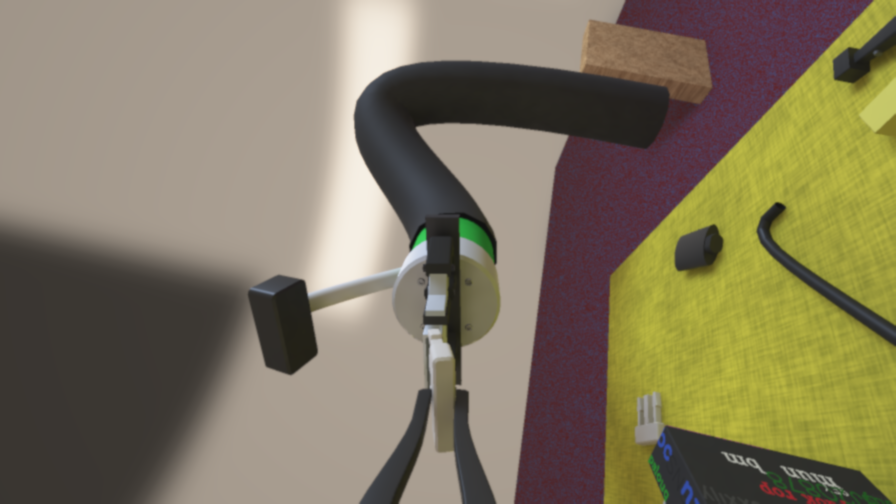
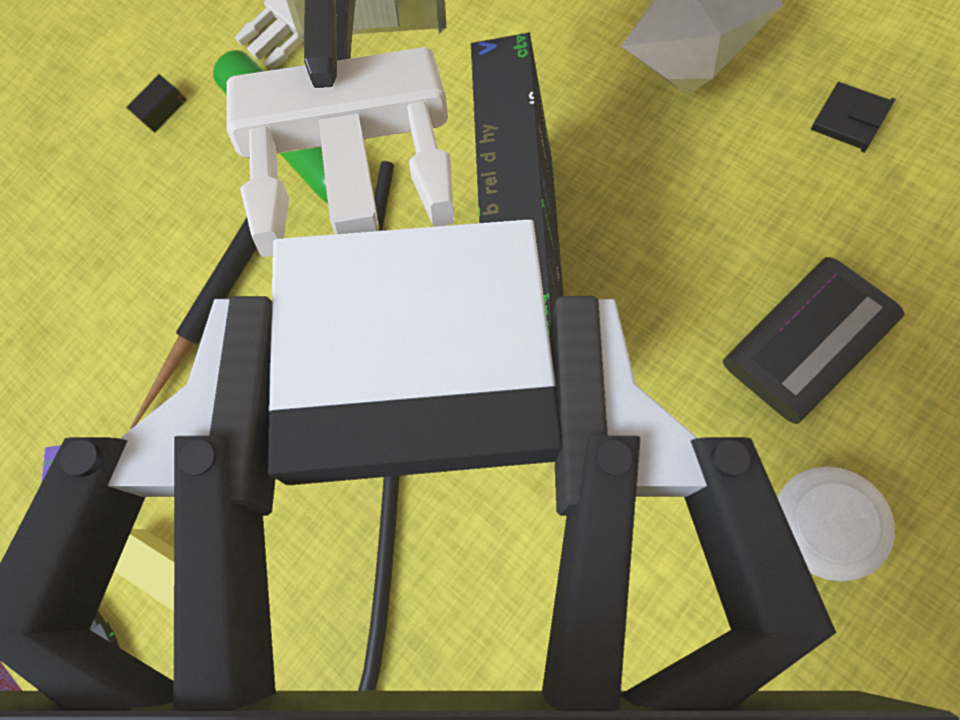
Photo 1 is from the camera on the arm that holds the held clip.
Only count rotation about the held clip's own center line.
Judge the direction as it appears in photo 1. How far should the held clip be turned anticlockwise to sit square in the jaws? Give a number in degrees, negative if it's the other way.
-1
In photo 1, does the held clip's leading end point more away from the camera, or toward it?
away
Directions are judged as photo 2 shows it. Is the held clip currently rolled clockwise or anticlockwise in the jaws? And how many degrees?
clockwise, 1 degree
